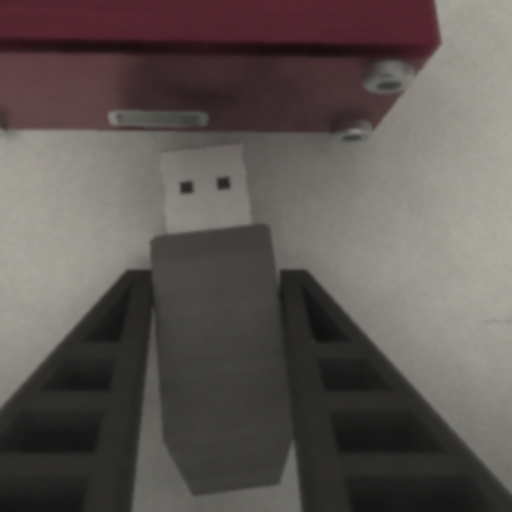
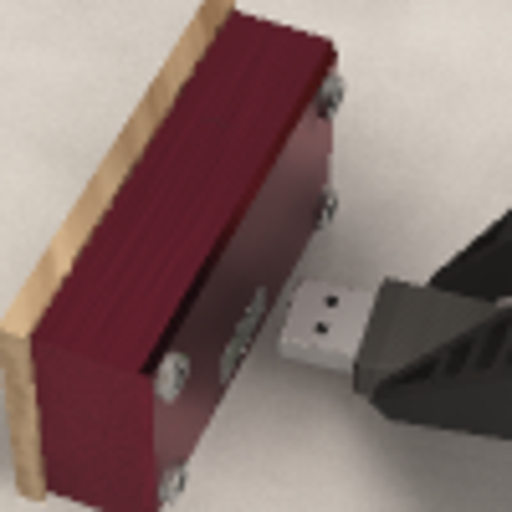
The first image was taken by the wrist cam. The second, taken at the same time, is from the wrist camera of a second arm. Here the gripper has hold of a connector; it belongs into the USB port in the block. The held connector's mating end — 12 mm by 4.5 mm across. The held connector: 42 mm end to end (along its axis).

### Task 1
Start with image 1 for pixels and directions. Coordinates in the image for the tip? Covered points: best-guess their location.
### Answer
(201, 150)
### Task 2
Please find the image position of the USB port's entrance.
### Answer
(158, 118)
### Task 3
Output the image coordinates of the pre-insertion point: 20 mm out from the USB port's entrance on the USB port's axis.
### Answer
(152, 259)
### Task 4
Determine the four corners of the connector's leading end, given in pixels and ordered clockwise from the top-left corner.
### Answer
(160, 150), (241, 141), (240, 149), (162, 158)
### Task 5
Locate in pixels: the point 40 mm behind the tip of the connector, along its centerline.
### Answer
(233, 468)
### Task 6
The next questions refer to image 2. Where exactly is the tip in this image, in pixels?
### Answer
(288, 315)
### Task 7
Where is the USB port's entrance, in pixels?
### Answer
(242, 335)
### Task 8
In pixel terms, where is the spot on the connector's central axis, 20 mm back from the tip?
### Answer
(420, 347)
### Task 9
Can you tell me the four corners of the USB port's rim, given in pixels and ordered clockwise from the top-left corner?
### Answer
(260, 292), (259, 316), (225, 377), (225, 354)
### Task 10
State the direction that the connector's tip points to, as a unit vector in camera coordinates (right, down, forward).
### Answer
[-0.95, -0.26, 0.17]
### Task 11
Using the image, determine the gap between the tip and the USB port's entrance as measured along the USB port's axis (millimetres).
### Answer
5 mm
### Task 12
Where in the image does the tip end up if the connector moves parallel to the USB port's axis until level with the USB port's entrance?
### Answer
(260, 306)
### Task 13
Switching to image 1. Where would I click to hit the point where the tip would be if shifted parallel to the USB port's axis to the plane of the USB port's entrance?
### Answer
(201, 120)
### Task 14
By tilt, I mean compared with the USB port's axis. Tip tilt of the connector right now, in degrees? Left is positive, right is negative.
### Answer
+6°
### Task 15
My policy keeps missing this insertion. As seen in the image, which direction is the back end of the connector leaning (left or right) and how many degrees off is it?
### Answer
Right, 6 degrees
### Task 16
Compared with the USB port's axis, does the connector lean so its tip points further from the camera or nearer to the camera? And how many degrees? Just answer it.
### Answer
0°
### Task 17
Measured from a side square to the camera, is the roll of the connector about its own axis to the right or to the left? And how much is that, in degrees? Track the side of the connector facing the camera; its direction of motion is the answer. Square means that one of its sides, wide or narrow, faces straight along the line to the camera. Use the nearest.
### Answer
0°
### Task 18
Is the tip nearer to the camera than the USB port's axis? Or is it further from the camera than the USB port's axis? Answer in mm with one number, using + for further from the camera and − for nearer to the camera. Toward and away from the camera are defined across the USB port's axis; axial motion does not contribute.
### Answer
0
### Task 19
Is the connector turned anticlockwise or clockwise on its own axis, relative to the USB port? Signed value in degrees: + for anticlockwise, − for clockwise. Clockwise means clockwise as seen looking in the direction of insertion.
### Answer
2
